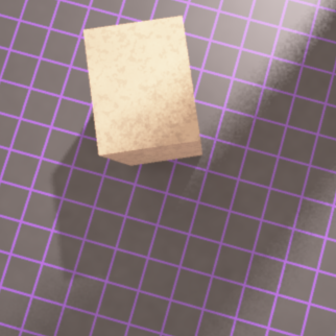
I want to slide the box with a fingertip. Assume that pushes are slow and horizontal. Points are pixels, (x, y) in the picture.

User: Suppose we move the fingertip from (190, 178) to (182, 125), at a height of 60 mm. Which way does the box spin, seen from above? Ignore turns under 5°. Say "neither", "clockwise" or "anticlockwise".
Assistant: anticlockwise
